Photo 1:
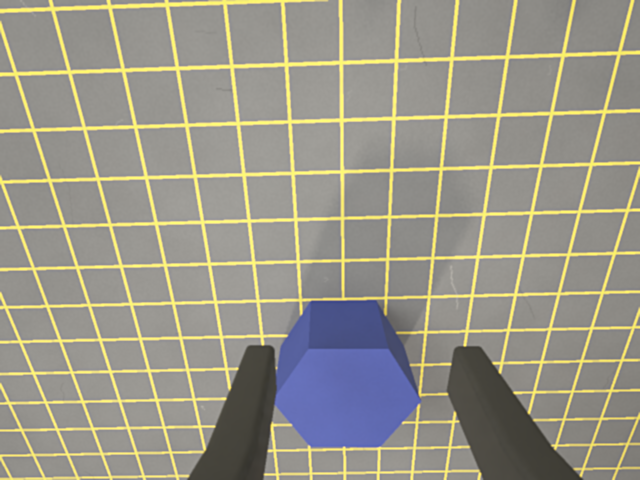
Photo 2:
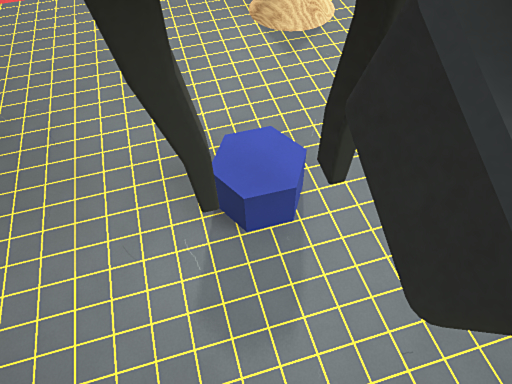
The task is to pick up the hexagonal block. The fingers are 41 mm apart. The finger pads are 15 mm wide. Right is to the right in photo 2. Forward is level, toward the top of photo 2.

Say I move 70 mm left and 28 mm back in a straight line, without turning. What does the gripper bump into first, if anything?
Nothing
